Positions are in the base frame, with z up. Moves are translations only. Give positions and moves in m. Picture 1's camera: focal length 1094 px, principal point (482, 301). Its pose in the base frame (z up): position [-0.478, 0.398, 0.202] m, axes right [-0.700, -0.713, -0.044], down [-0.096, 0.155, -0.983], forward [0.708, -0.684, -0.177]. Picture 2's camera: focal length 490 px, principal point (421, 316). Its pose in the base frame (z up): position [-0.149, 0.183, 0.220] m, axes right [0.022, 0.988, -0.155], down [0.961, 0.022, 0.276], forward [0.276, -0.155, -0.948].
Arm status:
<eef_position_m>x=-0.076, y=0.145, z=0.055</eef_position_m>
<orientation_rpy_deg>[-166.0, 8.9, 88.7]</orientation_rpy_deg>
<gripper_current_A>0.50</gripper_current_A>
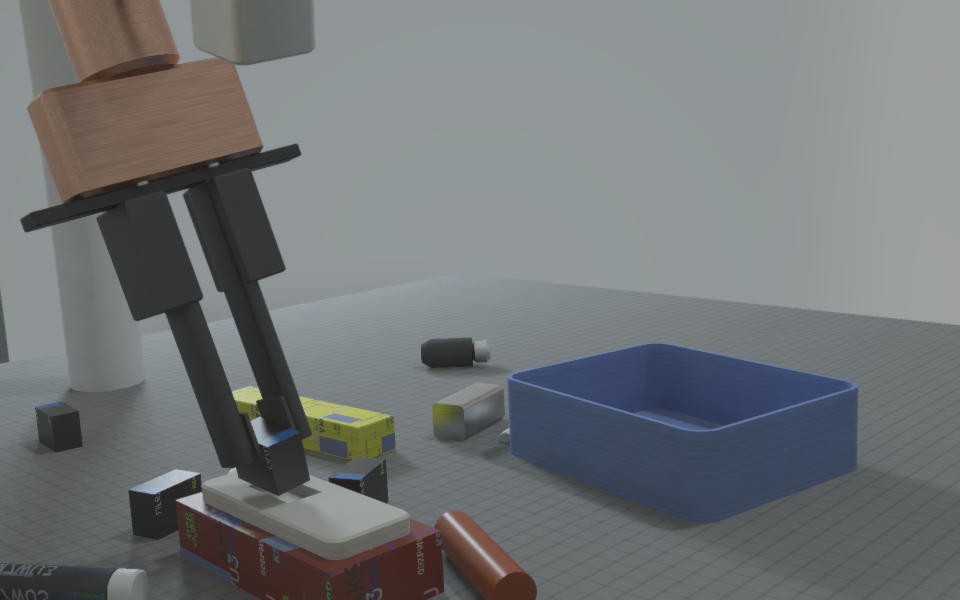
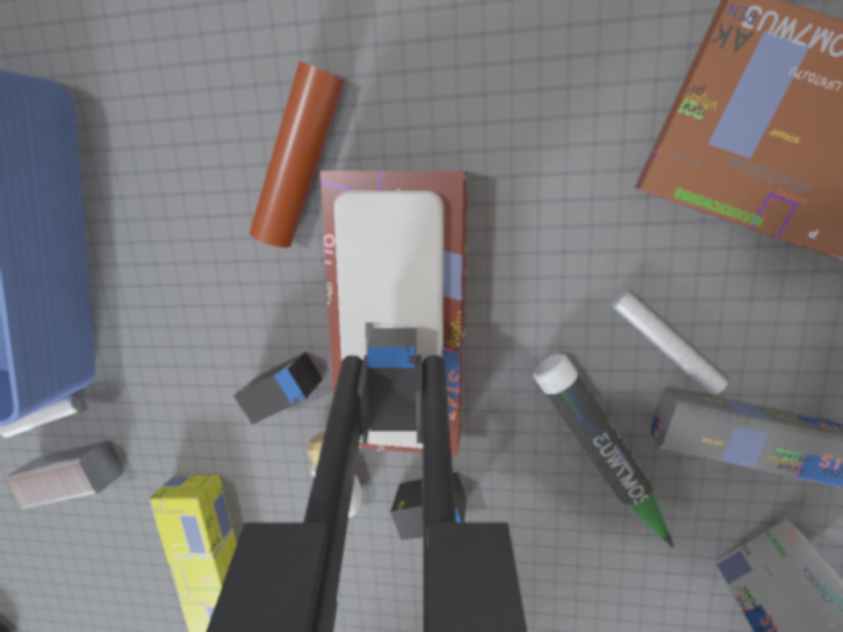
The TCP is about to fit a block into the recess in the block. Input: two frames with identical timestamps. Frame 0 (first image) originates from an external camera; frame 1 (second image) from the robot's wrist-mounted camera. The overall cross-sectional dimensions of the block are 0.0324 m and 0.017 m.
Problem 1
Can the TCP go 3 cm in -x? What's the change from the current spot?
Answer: x=-0.030, y=0.000, z=0.000
